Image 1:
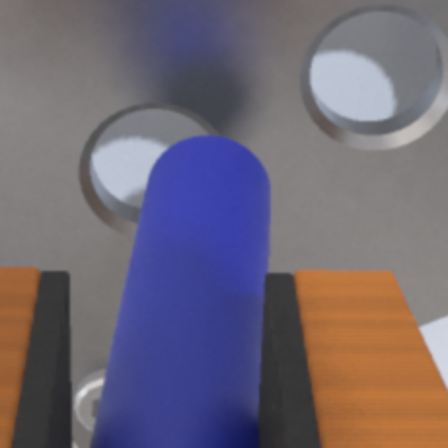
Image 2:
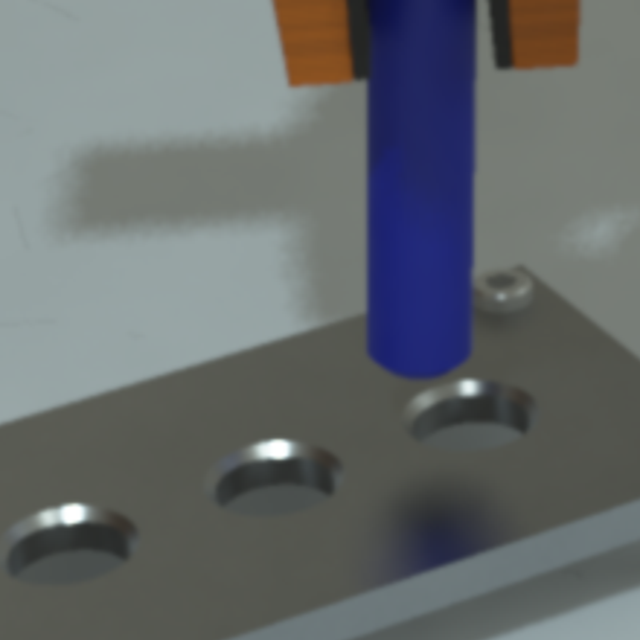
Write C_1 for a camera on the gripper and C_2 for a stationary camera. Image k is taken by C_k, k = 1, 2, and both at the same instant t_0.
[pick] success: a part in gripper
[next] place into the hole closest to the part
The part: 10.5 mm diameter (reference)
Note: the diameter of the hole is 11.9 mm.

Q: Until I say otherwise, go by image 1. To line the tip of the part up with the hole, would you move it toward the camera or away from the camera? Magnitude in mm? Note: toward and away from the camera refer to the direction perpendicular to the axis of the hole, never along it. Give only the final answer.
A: Away, 3 mm

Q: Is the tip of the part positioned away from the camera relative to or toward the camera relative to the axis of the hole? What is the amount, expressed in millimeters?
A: Toward, 3 mm

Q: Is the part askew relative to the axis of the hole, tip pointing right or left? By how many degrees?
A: Right, 5°

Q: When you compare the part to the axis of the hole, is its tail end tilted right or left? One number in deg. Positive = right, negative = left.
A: -5

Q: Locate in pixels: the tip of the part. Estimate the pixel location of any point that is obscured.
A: [209, 184]

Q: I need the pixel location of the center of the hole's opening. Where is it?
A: [155, 173]

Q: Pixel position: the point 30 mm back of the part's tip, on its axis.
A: [185, 384]

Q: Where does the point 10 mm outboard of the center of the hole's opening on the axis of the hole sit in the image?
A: [154, 224]

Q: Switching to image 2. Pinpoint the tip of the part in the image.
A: [418, 360]

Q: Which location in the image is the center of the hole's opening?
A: [470, 415]

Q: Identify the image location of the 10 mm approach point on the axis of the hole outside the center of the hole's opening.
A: [463, 328]

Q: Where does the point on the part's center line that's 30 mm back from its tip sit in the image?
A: [421, 84]

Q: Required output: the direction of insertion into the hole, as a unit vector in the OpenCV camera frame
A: [0.08, 0.91, 0.41]

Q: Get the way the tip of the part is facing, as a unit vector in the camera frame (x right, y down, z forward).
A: [0.00, 0.91, 0.41]

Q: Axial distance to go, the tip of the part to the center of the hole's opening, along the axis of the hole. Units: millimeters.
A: 8 mm

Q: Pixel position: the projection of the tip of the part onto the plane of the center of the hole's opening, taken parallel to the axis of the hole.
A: [424, 433]

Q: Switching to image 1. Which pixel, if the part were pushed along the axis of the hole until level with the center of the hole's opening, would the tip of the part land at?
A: [207, 144]

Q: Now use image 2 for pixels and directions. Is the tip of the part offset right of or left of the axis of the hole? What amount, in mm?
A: Left, 5 mm

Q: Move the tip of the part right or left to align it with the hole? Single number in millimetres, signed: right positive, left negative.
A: 5
